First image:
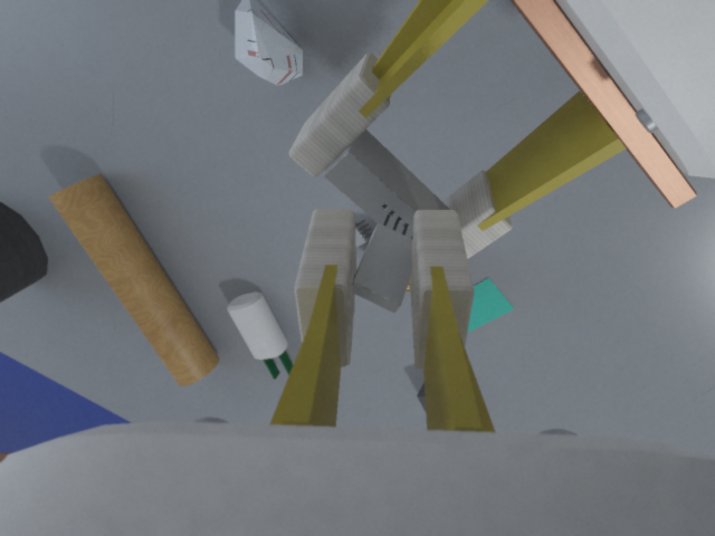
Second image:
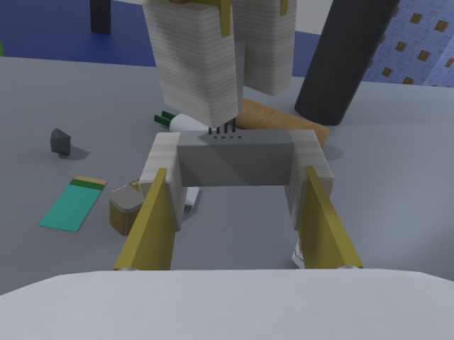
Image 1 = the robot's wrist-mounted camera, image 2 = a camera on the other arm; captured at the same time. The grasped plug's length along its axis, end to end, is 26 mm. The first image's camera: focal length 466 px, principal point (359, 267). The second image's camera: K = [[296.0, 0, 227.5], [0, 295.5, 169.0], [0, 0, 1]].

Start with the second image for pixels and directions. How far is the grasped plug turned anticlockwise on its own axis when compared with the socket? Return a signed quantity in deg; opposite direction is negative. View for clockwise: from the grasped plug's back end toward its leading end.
21
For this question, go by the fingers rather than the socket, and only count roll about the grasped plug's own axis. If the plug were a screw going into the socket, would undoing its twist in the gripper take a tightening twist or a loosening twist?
It would take a loosening twist of 22 degrees.
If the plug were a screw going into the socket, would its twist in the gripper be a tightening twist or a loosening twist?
It would be a tightening twist of 22 degrees.
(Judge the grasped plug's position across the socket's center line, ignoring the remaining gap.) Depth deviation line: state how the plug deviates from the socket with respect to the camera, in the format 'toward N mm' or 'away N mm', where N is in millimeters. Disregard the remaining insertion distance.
toward 1 mm
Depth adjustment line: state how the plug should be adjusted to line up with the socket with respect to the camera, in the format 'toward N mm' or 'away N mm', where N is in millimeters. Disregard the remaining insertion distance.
away 1 mm
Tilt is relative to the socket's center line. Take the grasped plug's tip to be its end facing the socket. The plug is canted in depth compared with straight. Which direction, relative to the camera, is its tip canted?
Toward the camera
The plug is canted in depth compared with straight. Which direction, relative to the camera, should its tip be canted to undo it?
Away from the camera
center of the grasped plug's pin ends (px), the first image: (402, 222)
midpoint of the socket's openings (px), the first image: (395, 216)
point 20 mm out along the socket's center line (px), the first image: (387, 267)
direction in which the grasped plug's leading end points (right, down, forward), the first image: [0.29, -0.68, 0.68]
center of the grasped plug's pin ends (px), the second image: (221, 133)
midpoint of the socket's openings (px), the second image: (227, 137)
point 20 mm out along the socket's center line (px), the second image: (225, 73)
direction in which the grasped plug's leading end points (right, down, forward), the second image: [-0.03, 0.90, 0.44]
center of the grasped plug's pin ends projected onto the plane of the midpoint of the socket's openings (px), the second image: (222, 138)
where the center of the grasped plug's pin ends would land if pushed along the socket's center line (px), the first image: (402, 218)
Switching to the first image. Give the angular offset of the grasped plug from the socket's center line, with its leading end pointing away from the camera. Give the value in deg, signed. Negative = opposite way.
-5
